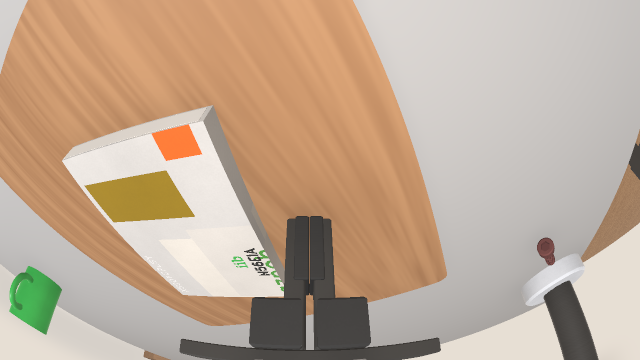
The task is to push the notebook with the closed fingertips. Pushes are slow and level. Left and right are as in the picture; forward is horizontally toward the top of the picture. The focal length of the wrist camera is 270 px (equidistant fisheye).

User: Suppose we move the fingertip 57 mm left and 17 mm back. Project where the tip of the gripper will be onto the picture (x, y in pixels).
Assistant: (207, 246)

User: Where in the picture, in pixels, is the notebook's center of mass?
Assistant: (188, 236)

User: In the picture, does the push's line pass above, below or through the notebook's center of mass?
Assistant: Below it

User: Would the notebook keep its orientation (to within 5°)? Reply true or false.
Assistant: false
